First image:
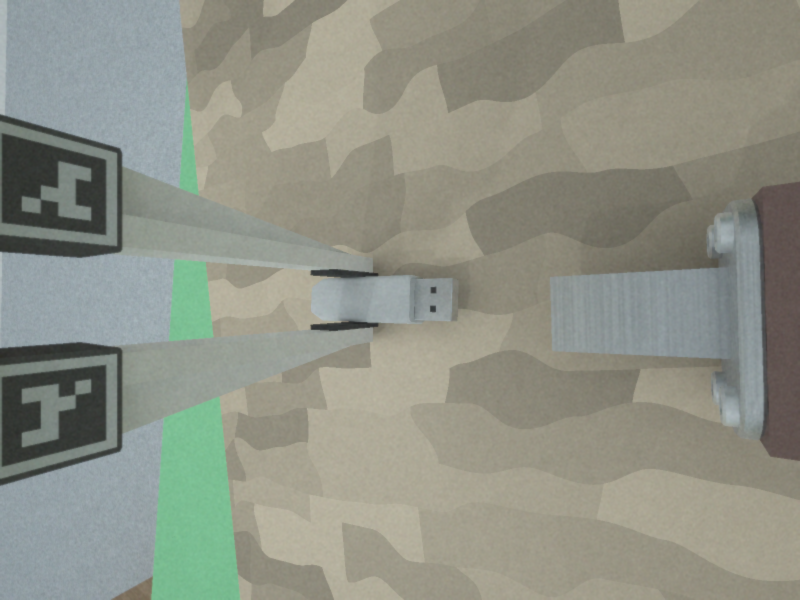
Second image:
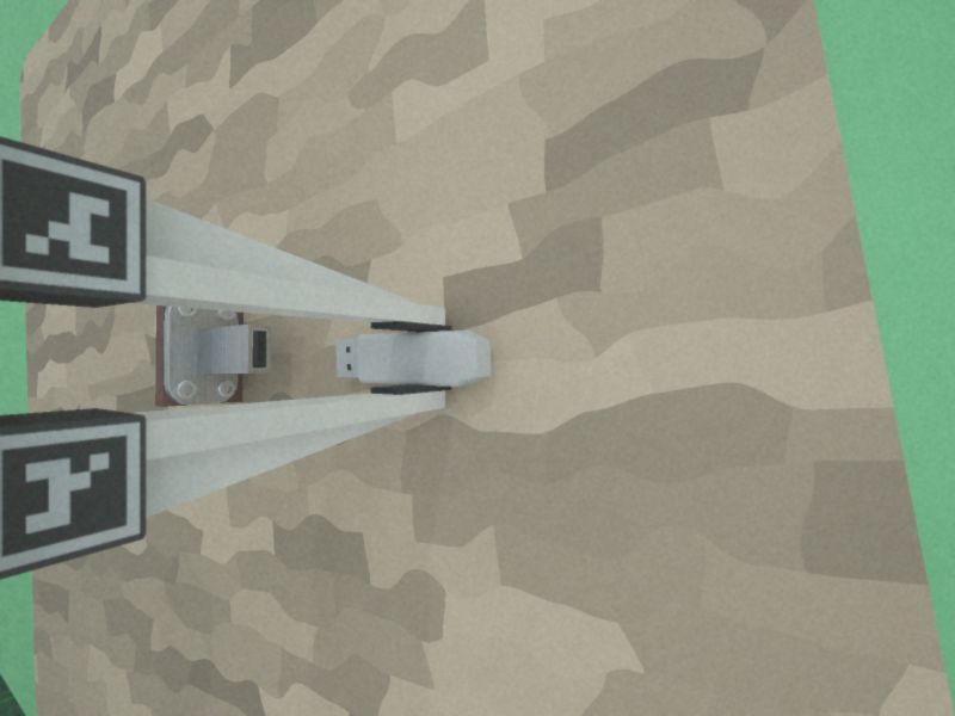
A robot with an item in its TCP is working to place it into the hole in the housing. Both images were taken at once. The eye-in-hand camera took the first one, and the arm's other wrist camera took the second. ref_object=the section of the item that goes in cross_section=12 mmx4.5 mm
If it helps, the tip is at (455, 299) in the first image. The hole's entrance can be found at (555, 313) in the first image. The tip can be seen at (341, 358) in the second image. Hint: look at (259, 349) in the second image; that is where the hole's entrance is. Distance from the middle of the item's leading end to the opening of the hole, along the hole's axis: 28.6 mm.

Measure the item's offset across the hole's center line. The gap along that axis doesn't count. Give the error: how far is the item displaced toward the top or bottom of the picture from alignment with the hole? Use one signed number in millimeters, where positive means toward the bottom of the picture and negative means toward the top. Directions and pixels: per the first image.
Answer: -4 mm
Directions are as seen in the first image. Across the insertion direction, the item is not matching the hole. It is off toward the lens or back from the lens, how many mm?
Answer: Back from the lens, 9 mm.
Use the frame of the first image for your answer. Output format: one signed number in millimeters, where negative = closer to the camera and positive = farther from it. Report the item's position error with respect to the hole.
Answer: 9
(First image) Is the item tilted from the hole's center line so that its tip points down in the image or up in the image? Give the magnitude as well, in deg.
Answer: 1° down
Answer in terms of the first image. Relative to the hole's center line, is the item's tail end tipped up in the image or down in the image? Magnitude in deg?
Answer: 1° up
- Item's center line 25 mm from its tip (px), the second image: (402, 358)
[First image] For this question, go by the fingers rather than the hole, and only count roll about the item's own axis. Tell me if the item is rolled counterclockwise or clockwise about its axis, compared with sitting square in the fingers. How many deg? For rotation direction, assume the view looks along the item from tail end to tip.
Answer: 3° counterclockwise
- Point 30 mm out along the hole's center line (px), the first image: (435, 313)
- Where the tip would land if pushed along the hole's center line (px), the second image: (283, 360)
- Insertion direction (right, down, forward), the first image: [0.83, -0.02, -0.56]
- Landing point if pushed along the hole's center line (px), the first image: (563, 297)
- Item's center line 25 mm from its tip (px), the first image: (381, 299)
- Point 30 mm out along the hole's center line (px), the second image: (322, 345)
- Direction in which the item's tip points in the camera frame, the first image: [0.84, 0.00, -0.54]
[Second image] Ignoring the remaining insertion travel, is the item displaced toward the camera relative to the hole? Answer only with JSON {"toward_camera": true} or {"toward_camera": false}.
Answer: {"toward_camera": false}
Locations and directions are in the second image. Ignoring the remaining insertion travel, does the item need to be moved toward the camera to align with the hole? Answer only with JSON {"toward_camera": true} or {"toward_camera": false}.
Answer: {"toward_camera": true}
